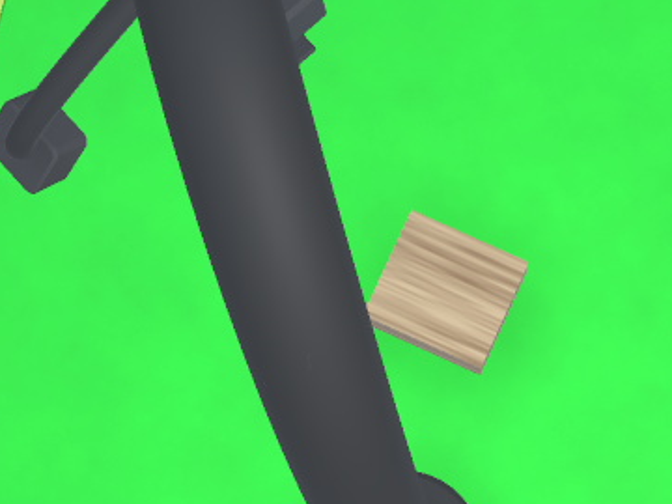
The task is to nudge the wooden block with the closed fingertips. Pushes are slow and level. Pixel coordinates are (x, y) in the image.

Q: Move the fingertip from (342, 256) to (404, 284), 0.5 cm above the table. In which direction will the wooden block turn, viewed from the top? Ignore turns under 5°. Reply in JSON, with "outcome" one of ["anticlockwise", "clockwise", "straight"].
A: {"outcome": "straight"}
